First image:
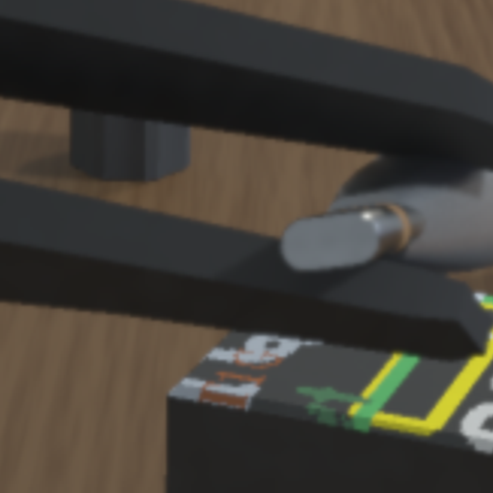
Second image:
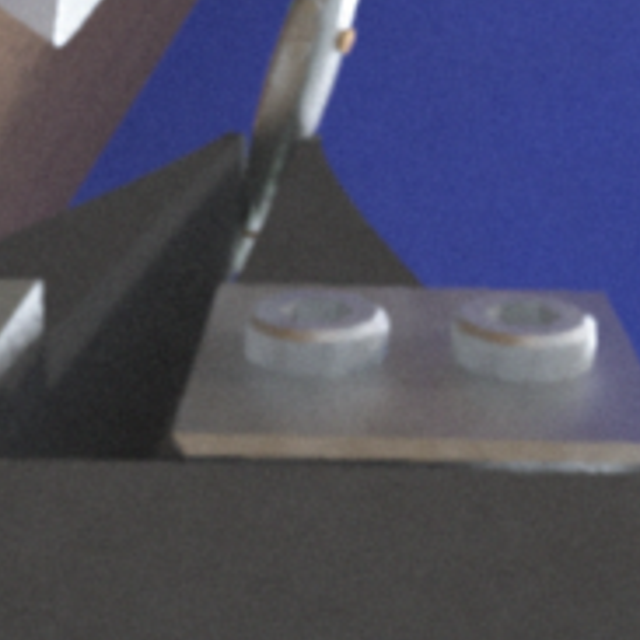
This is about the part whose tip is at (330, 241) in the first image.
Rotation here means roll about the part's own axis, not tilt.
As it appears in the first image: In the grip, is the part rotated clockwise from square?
no
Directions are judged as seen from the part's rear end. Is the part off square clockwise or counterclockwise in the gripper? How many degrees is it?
clockwise, 17 deg
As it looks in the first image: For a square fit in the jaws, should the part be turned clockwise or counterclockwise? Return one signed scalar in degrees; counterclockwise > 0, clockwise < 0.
-17
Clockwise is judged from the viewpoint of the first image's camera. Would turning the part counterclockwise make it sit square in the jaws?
no
